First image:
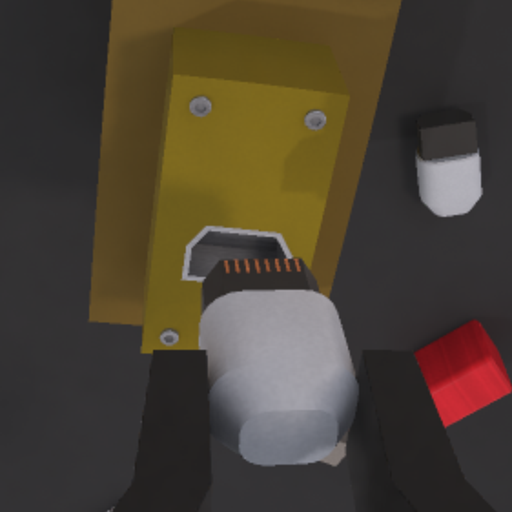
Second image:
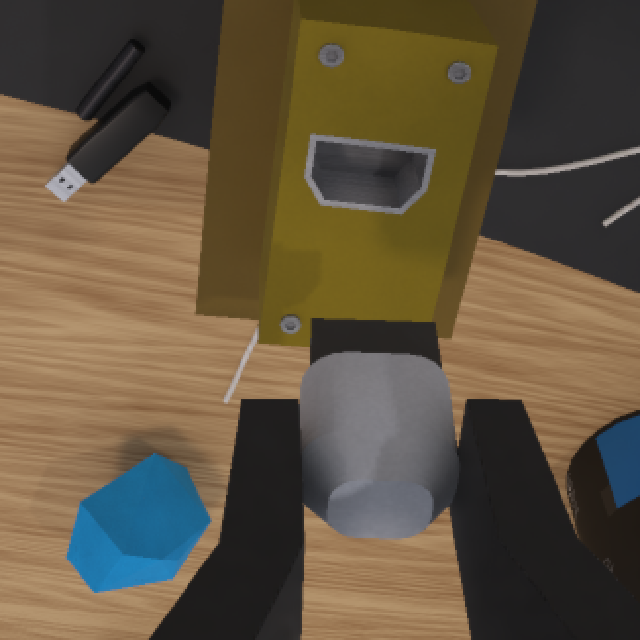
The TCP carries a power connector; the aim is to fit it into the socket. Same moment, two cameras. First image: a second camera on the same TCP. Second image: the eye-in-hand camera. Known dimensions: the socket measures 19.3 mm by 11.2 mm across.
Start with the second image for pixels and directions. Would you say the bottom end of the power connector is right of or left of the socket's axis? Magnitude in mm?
left, 3.9 mm

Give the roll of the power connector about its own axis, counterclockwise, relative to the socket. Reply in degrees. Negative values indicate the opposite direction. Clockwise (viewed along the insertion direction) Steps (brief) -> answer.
Across its tip, its midline runs from (310, 346) to (431, 350)
Matched to the socket, that would run from (310, 340) to (430, 355)
So it's rolled about 6° counterclockwise
=> 6

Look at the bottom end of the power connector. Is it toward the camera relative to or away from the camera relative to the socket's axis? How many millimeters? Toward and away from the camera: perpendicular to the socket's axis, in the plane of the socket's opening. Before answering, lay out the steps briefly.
The second image: tip at (371, 347), socket at (367, 176)
The first image: tip at (258, 285), socket at (238, 257)
Let g be the gap along the axis, d the offset away from the second image's camera, and s the offset to the right in the second image
s ≈ -3.9 mm
In the second image it looks 26.2 mm out along the axis: 0.45 g + 0.89 d + 0.02 s = 26.2
In the first image it looks 4.9 mm out along the axis: 0.55 g - 0.83 d + 0.06 s = 4.9
Solving: g = 30.6 mm, d = 14.1 mm
=> away, 14.1 mm

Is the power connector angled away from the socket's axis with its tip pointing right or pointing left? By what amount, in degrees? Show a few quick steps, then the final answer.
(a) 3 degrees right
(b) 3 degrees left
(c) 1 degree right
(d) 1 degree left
Tip at (371, 347)
30 mm back along its center line: (378, 480)
If it were straight, that would be at (389, 482)
The difference has a component of 10.2 px left
At about 7.54 px/mm, that's 10.2 / 7.54 = 1.4 mm
Its back end leans asin(1.4 / 30) = 3° that way, so its tip points right
=> a
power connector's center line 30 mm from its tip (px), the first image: (283, 410)
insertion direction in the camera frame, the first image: [0.00, -0.68, 0.73]
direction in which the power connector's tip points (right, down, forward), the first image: [-0.05, -0.69, 0.72]
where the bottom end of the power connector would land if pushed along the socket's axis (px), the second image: (357, 248)
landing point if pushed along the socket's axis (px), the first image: (247, 194)
